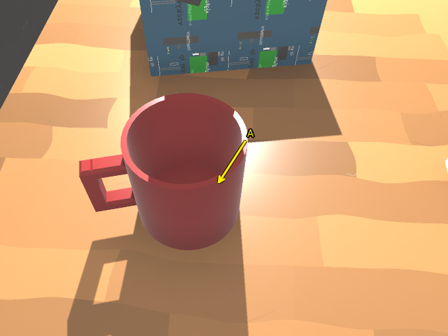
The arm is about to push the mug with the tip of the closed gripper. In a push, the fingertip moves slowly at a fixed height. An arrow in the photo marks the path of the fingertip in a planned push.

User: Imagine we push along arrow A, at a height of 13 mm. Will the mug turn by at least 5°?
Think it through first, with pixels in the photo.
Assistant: The push goes from [245, 141] to [218, 182].
In the photo, it goes mostly down.
The center of mass is at [178, 181]. Projected to the push's height, it's at [180, 195].
The push's line passes right of the center of mass.
Pushing down, right of the center of mass, turns it clockwise.
Answer: Yes.
